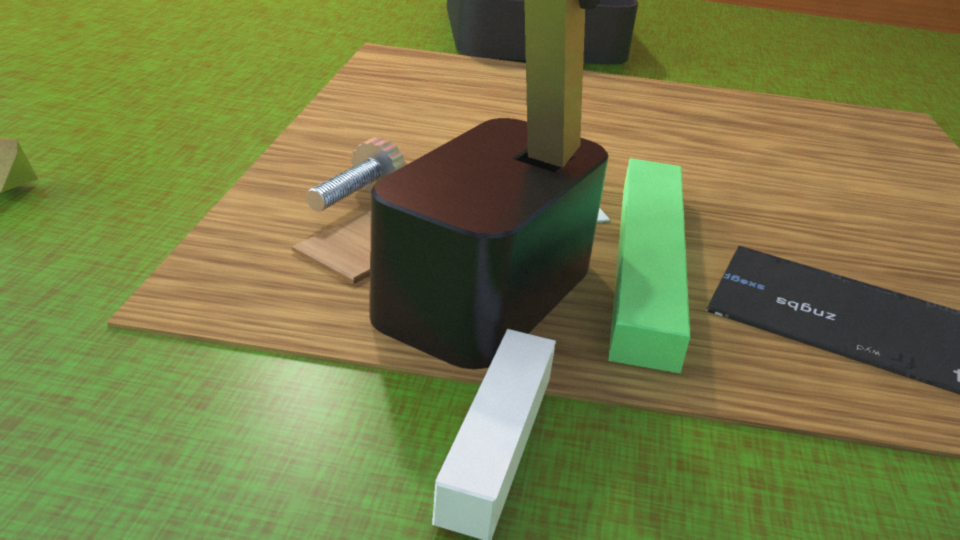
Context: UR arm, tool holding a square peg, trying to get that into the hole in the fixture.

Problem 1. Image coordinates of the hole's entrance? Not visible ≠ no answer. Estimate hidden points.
[543, 157]

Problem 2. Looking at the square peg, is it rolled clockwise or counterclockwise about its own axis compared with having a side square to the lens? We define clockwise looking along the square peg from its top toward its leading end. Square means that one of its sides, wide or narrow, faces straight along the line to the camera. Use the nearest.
Clockwise

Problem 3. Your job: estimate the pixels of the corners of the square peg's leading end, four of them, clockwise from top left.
[546, 138], [577, 147], [562, 167], [530, 157]

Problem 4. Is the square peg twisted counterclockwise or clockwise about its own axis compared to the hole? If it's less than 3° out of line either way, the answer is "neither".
neither

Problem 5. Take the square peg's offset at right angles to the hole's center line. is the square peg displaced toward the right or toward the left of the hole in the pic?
toward the right

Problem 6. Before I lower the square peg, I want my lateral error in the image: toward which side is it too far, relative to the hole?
The right.

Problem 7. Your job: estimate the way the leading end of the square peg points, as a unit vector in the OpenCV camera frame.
[0.06, 0.69, 0.72]

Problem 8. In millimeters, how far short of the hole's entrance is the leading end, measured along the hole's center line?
3.5 mm

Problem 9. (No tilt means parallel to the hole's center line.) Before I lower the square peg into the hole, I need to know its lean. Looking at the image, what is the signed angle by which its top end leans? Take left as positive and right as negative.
6°

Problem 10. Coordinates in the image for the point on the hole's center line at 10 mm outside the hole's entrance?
[547, 131]

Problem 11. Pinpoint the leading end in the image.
[554, 152]

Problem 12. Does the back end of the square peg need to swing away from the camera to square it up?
Yes

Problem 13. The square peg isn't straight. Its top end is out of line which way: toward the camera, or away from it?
toward

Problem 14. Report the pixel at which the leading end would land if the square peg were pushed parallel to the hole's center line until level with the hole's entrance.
[552, 161]

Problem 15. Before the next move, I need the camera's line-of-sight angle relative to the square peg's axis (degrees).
52°

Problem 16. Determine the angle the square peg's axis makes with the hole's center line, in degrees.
16°
